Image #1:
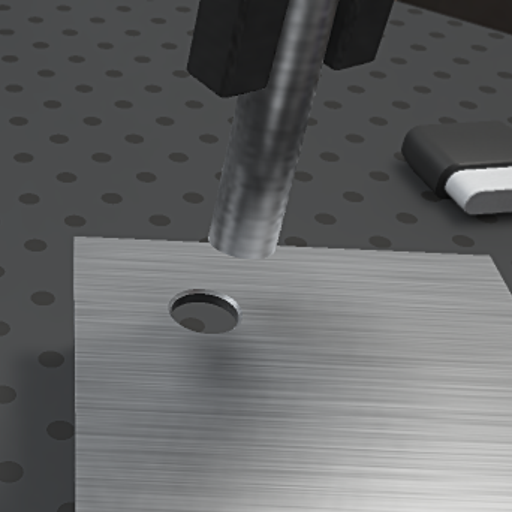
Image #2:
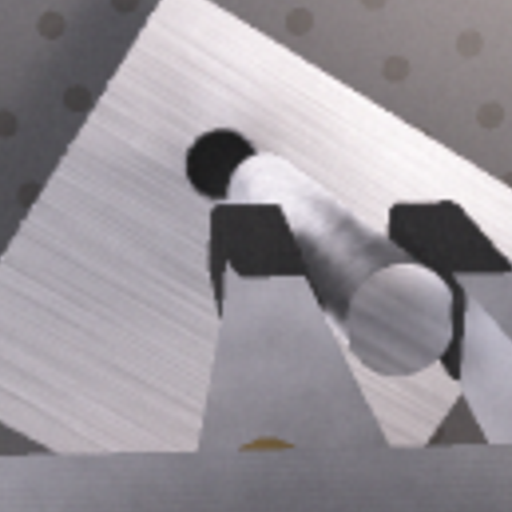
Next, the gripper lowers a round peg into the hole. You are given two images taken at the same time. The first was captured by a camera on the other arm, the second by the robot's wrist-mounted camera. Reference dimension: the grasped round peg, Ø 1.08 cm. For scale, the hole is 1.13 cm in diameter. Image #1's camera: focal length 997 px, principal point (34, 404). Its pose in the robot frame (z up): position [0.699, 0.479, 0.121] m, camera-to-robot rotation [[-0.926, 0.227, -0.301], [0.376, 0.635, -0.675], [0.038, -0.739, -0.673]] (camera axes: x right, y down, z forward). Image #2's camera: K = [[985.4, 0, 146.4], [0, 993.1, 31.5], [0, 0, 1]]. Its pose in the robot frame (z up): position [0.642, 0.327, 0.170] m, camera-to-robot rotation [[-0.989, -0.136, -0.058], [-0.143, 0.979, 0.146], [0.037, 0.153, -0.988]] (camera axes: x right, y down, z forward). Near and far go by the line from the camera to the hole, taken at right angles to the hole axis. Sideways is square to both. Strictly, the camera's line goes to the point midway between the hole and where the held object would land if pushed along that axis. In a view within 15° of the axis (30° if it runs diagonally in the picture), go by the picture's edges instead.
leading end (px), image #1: (241, 243)
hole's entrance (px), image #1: (205, 310)
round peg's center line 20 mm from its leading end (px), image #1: (269, 121)
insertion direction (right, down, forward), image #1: [-0.04, 0.74, 0.67]
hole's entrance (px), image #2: (221, 166)
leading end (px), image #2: (265, 191)
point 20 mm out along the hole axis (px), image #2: (238, 209)
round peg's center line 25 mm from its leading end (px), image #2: (318, 241)
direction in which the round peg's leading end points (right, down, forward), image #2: [-0.14, -0.08, 0.99]
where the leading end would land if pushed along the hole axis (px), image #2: (253, 167)
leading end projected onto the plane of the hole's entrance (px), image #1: (229, 303)
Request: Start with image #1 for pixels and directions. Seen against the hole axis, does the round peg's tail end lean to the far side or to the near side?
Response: far side
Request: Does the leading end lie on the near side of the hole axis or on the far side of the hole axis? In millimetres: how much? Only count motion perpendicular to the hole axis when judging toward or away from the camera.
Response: 3.3 mm to the far side
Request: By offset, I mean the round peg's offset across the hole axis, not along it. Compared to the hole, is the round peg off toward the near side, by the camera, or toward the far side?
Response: Toward the far side, 3.3 mm.
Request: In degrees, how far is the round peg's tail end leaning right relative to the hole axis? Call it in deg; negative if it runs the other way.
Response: 1
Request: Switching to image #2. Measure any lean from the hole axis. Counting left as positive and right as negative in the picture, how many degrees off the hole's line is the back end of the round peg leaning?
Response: -7°
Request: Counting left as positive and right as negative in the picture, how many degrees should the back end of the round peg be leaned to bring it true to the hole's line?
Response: 7°
